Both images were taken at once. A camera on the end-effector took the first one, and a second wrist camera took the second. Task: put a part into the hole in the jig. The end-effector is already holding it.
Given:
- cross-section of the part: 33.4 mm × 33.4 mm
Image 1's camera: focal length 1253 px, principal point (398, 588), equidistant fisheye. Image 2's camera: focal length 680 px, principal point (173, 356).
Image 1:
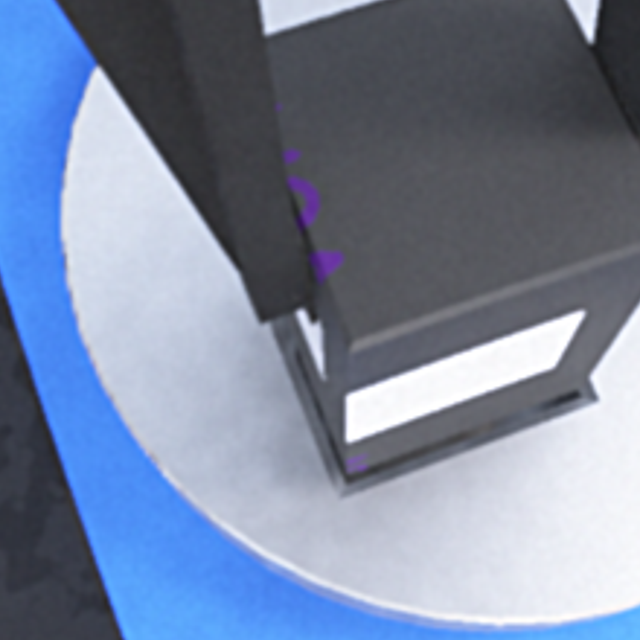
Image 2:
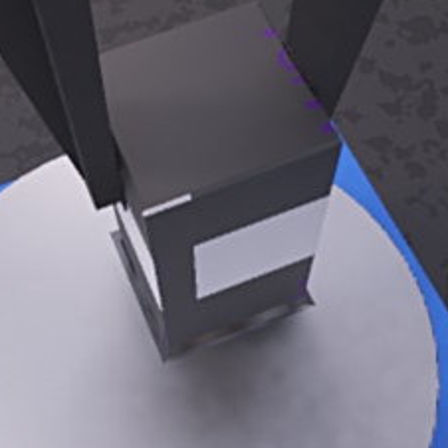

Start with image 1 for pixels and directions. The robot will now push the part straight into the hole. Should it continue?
Yes. It's lined up and straight, so push it straight in.
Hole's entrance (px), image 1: (419, 322)
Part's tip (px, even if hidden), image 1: (419, 318)
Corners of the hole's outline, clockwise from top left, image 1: (256, 255), (487, 175), (584, 394), (345, 483)
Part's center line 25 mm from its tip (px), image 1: (432, 249)
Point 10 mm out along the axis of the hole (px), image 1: (423, 297)
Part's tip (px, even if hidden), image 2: (209, 264)
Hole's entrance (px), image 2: (209, 267)
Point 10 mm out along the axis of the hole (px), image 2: (208, 246)
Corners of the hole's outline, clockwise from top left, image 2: (118, 235), (246, 188), (305, 301), (168, 355)
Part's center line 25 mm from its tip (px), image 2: (207, 203)
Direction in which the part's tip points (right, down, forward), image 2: [0.06, 0.37, 0.93]
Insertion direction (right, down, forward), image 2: [0.06, 0.37, 0.93]
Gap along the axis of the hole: 1.8 mm
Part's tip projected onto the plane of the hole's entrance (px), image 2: (209, 267)
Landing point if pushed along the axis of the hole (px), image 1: (419, 322)
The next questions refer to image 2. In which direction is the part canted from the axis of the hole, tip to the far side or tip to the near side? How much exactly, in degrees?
0.0°
